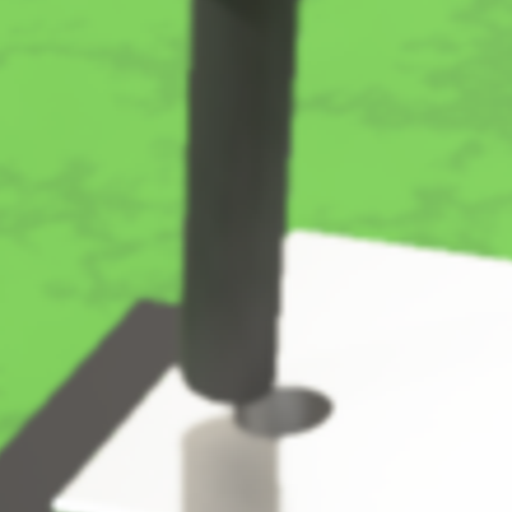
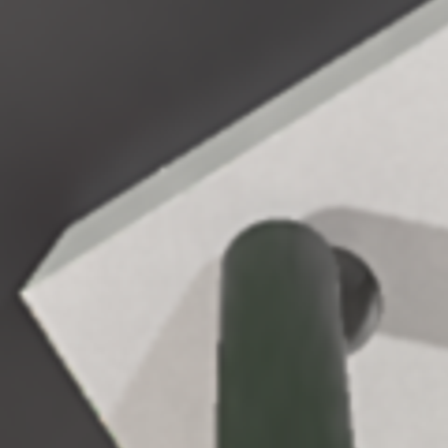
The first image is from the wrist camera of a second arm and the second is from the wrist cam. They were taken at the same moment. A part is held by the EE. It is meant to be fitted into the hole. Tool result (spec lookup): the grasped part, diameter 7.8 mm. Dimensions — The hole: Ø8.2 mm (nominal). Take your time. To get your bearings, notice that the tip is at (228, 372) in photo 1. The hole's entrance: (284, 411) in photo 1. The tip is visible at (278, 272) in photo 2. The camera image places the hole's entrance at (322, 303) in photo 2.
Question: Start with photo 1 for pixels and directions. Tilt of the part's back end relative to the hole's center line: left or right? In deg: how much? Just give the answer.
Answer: right, 7.7 degrees
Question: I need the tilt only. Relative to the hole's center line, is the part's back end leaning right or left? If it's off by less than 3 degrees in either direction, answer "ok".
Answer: right
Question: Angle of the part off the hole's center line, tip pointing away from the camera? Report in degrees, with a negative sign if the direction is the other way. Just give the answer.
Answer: 12.2
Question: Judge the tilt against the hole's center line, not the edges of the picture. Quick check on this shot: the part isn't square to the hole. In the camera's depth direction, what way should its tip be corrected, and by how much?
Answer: Toward the camera, 12.2°
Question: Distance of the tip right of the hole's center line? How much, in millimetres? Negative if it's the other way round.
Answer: -3.9
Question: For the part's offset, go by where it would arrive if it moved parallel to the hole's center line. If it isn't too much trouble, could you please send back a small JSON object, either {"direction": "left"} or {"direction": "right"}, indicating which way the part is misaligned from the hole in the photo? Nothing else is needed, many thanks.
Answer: {"direction": "left"}
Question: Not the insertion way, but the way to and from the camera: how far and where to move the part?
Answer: 0.9 mm closer to the camera
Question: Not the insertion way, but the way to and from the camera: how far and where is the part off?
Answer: 0.9 mm too far from the camera
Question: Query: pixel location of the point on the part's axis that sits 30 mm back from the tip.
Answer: (242, 60)
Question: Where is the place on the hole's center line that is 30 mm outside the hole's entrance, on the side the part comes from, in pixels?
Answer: (239, 59)
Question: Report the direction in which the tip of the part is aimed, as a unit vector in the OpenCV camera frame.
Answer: [-0.15, 0.64, 0.75]
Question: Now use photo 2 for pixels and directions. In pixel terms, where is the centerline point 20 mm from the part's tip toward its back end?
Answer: (283, 411)
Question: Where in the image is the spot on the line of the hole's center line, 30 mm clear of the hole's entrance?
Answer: (332, 397)
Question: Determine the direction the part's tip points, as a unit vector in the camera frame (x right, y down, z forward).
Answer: [-0.02, -0.31, 0.95]
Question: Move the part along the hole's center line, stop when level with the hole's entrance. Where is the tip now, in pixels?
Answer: (278, 264)
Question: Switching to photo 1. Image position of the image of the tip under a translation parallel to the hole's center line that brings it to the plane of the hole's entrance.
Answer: (233, 411)
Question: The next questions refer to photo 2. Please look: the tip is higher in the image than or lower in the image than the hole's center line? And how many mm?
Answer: higher, 2.7 mm
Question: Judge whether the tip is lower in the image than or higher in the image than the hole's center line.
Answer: higher
